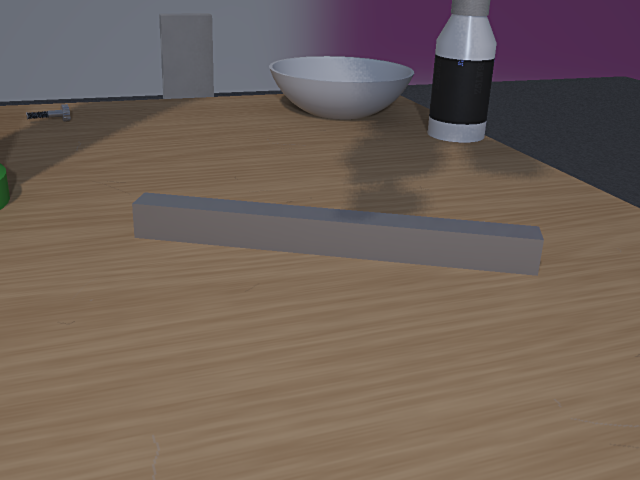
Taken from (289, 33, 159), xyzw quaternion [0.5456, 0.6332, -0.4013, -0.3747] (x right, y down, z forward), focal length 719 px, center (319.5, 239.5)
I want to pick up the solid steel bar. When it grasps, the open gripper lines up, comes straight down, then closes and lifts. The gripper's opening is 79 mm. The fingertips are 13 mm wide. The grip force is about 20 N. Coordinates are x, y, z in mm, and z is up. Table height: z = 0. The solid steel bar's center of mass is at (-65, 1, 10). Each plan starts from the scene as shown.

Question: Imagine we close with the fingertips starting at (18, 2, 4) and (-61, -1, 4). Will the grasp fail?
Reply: Yes.

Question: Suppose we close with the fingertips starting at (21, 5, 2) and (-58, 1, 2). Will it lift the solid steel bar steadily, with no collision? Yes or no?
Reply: No

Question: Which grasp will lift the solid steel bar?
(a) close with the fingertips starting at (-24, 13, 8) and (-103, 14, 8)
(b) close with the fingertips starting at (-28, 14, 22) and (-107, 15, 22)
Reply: (a)

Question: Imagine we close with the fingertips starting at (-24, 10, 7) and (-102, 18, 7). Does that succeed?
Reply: Yes

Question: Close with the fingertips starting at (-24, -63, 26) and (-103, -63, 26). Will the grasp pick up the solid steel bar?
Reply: No.

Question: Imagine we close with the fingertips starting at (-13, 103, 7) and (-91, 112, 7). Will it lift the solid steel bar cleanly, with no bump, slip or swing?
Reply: No.

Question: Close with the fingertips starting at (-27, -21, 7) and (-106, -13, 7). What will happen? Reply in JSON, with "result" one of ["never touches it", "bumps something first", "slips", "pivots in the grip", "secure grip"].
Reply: {"result": "secure grip"}

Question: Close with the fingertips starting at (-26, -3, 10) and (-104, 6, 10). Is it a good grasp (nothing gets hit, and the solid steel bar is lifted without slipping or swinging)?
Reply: Yes
